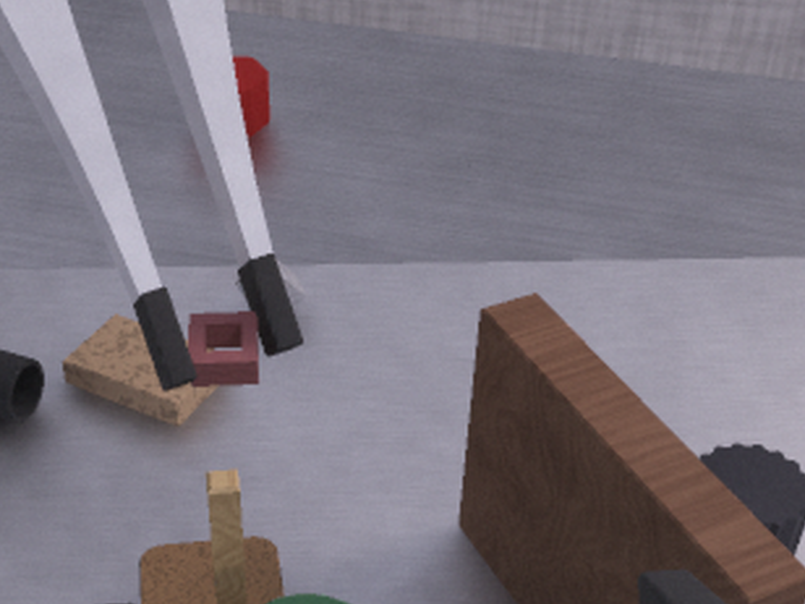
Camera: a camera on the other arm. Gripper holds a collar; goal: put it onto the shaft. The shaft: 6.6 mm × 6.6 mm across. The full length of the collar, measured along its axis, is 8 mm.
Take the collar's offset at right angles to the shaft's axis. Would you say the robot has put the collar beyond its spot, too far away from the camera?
Yes
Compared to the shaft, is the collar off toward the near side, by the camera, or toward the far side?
Toward the far side, 33.4 mm.
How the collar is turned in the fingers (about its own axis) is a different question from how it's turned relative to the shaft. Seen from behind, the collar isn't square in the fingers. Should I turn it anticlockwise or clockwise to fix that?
anticlockwise
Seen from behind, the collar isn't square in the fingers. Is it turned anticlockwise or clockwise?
clockwise
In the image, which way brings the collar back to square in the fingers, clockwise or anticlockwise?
anticlockwise
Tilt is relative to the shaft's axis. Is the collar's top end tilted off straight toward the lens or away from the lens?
Toward the lens, 8 degrees.
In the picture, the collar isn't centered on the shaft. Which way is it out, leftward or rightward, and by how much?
Rightward, 2.3 mm
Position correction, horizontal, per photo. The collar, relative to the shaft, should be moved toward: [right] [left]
Left
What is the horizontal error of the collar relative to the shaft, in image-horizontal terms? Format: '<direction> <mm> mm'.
right 2.3 mm
